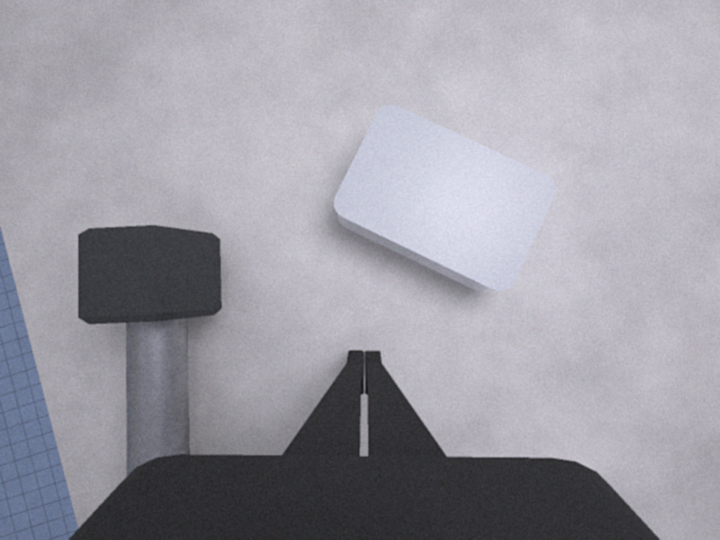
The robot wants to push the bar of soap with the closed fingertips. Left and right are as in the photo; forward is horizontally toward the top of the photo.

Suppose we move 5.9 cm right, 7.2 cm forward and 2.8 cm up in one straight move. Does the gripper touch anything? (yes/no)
yes

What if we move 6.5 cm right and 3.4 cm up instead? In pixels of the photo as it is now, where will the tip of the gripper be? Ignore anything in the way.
(524, 375)
